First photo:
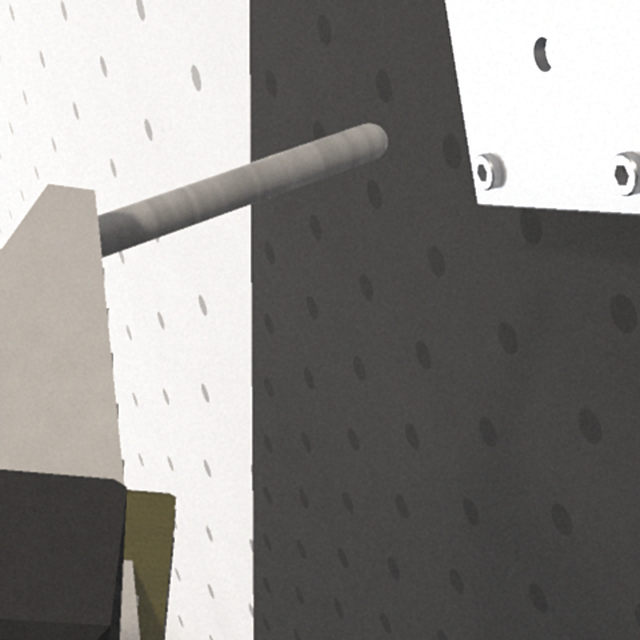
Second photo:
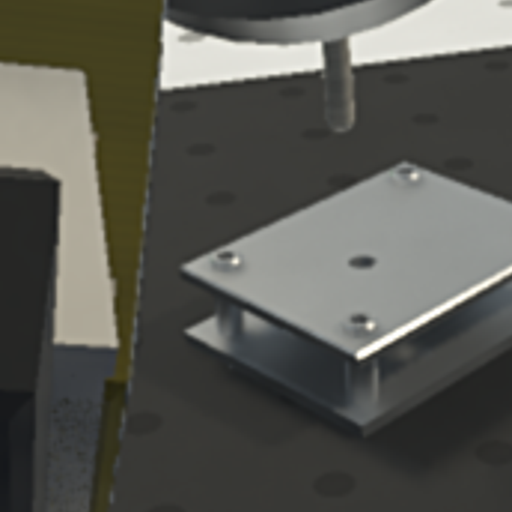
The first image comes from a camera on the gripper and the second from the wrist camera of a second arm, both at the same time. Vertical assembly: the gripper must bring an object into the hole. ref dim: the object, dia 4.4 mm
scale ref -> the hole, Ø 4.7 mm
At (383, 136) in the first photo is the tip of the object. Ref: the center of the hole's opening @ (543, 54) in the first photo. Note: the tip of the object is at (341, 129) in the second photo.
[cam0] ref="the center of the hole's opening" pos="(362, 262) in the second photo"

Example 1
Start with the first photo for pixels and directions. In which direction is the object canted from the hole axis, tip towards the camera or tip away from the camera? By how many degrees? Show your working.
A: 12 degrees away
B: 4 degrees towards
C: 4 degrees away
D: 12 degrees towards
Tip at (383, 136)
30 mm back along its center line: (160, 215)
If it were straight, that would be at (147, 191)
The difference has a component of 4.8 px towards the camera
At about 2.49 px/mm, that's 4.8 / 2.49 = 1.9 mm
Its tail end leans asin(1.9 / 30) = 4° that way, so its tip points away from the camera
Final answer: C

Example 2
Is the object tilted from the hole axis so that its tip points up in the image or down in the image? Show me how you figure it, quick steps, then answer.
Tip at (383, 136)
30 mm back along its center line: (160, 215)
If it were straight, that would be at (147, 191)
The difference has a component of 25.5 px down in the image
At about 9.36 px/mm, that's 25.5 / 9.36 = 2.7 mm
Its tail end leans asin(2.7 / 30) = 5° that way, so its tip points up in the image
Final answer: up

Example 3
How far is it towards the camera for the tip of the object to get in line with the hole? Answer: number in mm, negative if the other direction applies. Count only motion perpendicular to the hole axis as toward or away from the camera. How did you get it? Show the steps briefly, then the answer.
The first photo: tip at (383, 136), hole at (543, 54)
The second photo: tip at (341, 129), hole at (362, 262)
Let g be the gap along the axis, d the offset away from the first photo's camera, and s the offset downward in the first photo
s ≈ 5.6 mm
In the first photo it looks 20.3 mm out along the axis: 0.81 g + 0.59 d - 0.01 s = 20.3
In the second photo it looks -2.5 mm across the axis (right is positive): -0.73 d - 0.68 s = -2.5
Solving: g = 26.4 mm, d = -1.8 mm
Final answer: -1.8
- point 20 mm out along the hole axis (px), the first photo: (412, 82)
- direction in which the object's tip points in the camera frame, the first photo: [0.81, -0.39, 0.44]
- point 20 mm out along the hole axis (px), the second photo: (358, 151)
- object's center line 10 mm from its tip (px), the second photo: (337, 72)
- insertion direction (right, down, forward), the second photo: [0.01, 0.93, 0.36]
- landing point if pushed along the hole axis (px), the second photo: (347, 278)
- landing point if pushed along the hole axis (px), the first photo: (558, 96)

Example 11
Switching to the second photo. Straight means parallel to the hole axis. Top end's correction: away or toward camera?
away

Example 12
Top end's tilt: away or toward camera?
toward
